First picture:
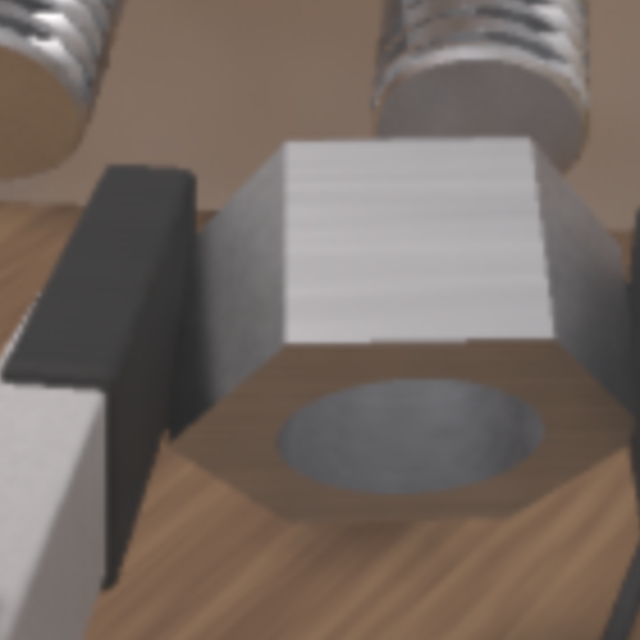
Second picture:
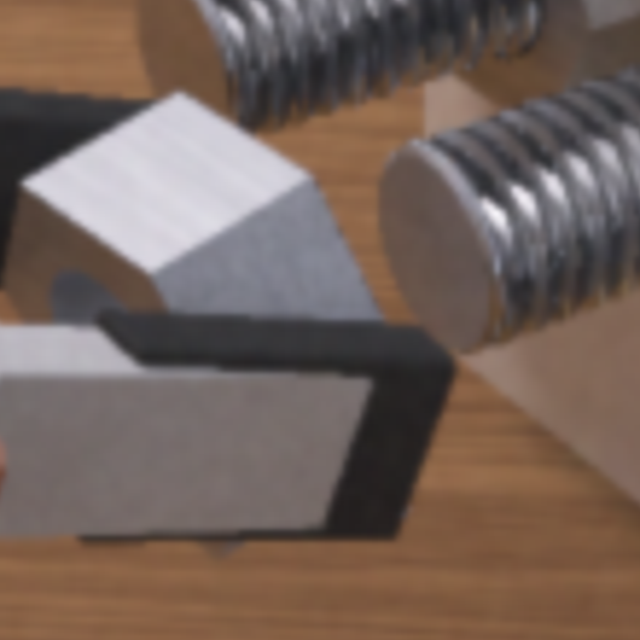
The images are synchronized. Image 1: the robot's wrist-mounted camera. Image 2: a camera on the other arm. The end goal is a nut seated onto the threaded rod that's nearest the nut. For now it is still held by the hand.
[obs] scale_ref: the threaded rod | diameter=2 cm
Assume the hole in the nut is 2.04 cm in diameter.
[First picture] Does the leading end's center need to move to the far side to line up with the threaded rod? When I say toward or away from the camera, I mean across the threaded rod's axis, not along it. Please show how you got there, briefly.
The first picture: leading end at [400, 247], threaded rod at [479, 133]
The second picture: leading end at [277, 278], threaded rod at [432, 252]
Let g be the gap along the axis, d the offset away from the first picture's camera, and s the offset to the right in the first picture
s ≈ -6.3 mm
In the first picture it looks 9.7 mm out along the axis: 0.72 g + 0.7 d + 0.02 s = 9.7
In the second picture it looks -2.4 mm across the axis (down is positive): 0.81 d + 0.59 s = -2.4
Solving: g = 12.1 mm, d = 1.6 mm
So: No
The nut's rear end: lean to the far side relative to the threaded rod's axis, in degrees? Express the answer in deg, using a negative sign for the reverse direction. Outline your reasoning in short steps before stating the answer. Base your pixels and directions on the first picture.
Leading end at [400, 247]
10 mm back along its center line: [406, 356]
If it were straight, that would be at [392, 345]
The difference has a component of 12.2 px to the far side
At about 7.7 px/mm, that's 12.2 / 7.7 = 1.6 mm
Its rear end leans asin(1.6 / 10) = 9° that way, so its leading end points to the near side
So: 9
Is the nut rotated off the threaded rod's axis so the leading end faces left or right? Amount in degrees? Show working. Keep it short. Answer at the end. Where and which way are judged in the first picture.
Leading end at [400, 247]
10 mm back along its center line: [406, 356]
If it were straight, that would be at [392, 345]
The difference has a component of 14.0 px right
At about 12.66 px/mm, that's 14.0 / 12.66 = 1.1 mm
Its rear end leans asin(1.1 / 10) = 6° that way, so its leading end points left
So: Left, 6°
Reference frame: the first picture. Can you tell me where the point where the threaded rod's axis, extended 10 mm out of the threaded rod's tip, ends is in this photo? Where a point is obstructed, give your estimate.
[477, 219]
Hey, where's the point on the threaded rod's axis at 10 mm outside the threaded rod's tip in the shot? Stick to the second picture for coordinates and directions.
[334, 287]
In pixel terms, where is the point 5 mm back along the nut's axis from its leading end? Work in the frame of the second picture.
[232, 306]
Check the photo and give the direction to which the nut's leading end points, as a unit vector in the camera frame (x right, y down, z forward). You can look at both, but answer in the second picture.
[0.76, -0.48, 0.43]
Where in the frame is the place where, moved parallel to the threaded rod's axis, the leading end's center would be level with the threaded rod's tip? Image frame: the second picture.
[394, 237]
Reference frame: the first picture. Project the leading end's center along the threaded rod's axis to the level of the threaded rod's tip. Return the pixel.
[408, 142]
